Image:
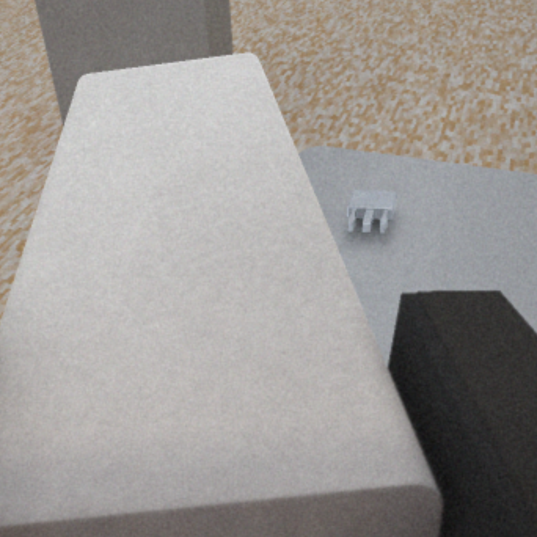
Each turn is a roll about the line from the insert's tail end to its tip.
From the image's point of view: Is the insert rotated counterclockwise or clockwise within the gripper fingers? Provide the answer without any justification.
Counterclockwise
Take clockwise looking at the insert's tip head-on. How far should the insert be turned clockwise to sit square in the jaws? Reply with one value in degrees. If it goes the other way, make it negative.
-6
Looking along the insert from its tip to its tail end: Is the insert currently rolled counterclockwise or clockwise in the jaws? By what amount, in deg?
Clockwise, 6 deg
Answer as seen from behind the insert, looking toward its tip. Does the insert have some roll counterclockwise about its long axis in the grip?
Yes
